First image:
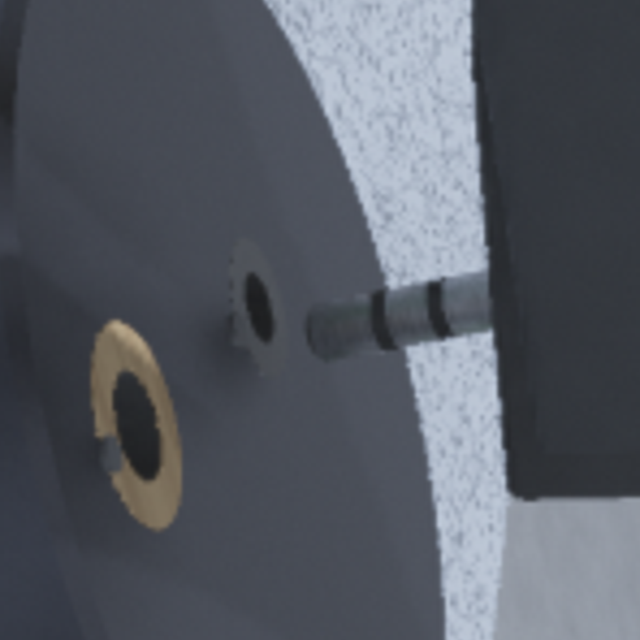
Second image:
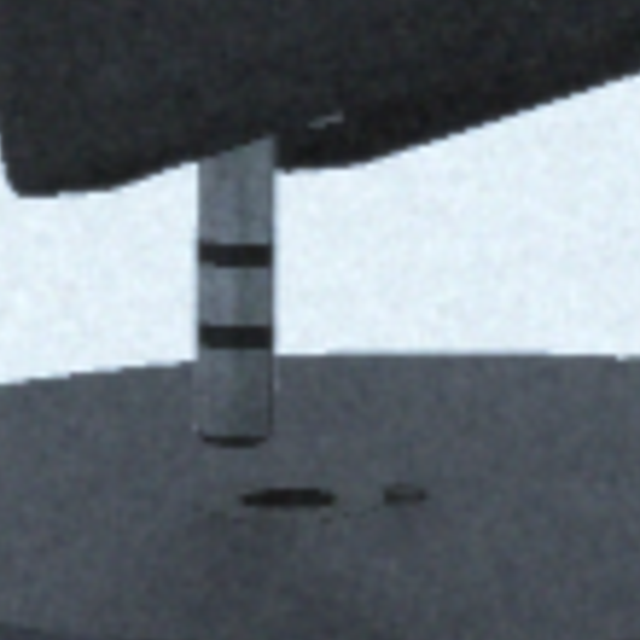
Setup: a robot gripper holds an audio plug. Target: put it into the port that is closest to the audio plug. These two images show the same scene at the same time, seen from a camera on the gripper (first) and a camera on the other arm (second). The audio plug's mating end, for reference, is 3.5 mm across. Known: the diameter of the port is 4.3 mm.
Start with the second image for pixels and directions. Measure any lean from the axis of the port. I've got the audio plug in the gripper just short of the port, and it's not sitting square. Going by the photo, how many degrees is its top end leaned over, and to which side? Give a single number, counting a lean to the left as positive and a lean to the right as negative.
-3°
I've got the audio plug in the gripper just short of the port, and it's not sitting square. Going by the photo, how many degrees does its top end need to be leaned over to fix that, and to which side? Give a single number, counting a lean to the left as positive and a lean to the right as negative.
3°
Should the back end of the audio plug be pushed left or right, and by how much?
Left, 3°
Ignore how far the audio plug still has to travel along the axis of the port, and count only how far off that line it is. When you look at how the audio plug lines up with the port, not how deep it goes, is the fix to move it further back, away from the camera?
No
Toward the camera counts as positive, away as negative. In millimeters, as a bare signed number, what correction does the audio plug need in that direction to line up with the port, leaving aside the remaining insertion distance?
3
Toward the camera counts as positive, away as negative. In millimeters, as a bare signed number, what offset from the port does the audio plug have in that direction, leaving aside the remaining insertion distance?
-3
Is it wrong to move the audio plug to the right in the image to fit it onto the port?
No
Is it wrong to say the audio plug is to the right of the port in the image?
Yes
